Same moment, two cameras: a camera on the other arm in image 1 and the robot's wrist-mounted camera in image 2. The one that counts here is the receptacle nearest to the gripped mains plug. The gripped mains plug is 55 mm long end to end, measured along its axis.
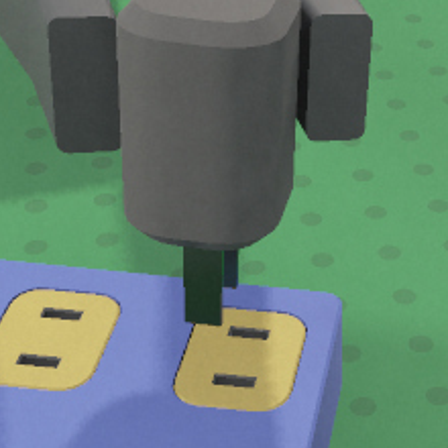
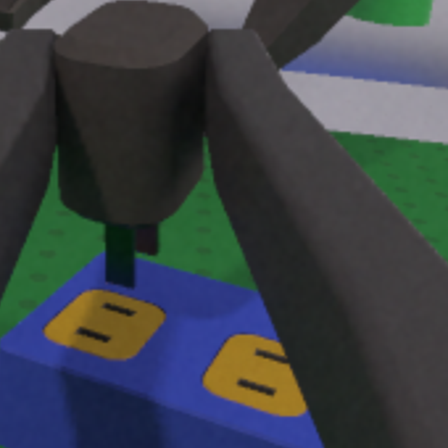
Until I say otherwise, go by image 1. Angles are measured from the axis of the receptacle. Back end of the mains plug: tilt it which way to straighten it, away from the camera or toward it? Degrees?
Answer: Toward the camera, 9°

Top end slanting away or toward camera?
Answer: away

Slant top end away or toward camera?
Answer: toward

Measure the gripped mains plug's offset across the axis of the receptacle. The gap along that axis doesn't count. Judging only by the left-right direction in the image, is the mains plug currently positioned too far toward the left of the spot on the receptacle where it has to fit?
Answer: Yes

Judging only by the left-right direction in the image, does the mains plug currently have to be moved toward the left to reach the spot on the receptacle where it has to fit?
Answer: No

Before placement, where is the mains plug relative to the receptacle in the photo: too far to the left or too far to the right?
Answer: It's too far to the left.

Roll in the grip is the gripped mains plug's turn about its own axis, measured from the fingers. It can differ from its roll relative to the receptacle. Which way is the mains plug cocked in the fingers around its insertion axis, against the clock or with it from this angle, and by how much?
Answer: With the clock, 23°

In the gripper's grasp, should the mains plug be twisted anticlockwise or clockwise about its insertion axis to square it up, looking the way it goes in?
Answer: Anticlockwise

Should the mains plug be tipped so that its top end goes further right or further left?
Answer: left
